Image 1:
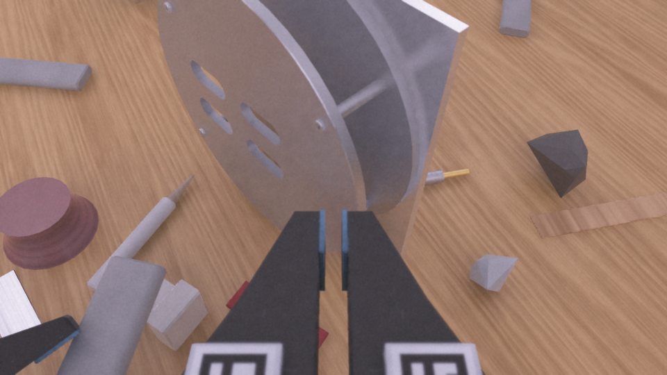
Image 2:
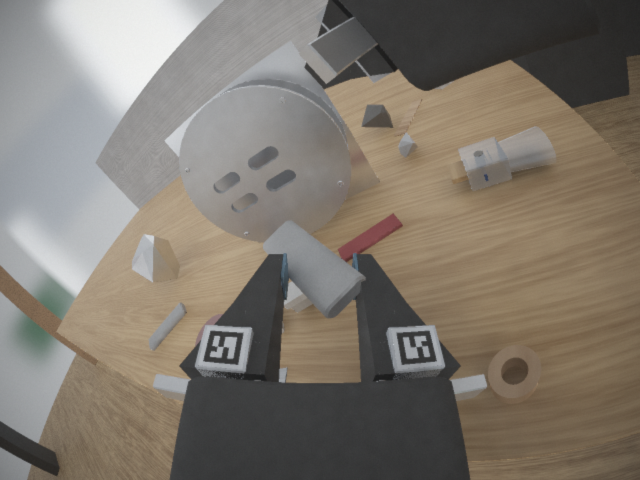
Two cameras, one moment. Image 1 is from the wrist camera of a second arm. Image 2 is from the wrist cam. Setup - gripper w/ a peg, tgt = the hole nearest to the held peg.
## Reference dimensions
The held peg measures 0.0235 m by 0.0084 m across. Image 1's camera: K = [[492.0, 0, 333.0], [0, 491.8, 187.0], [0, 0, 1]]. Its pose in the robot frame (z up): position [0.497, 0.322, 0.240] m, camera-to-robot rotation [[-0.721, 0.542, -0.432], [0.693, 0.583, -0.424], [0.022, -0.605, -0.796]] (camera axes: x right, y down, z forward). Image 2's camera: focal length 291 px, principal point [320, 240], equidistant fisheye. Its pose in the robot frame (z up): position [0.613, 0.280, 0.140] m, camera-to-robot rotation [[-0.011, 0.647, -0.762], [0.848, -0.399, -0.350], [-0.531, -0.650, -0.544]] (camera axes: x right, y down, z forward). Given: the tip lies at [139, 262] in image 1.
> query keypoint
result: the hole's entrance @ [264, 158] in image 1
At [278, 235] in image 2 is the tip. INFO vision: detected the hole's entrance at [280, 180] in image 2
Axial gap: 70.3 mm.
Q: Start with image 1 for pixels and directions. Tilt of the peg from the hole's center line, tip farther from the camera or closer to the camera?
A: farther

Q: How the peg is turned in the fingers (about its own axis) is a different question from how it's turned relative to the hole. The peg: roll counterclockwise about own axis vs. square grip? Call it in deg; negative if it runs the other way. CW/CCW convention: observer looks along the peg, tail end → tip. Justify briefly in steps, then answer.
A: Across its tip, its midline runs from [115, 257] to [164, 267]
Square in the fingers, that would run from [113, 253] to [164, 272]
So it's rolled about 33° counterclockwise
Answer: 33

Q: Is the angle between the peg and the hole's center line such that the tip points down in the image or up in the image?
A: up
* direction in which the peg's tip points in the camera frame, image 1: [0.21, -0.85, 0.48]
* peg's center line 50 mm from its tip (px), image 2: [325, 279]
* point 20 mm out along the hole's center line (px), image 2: [277, 194]
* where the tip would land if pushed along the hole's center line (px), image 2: [289, 177]
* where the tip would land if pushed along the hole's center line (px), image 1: [275, 170]
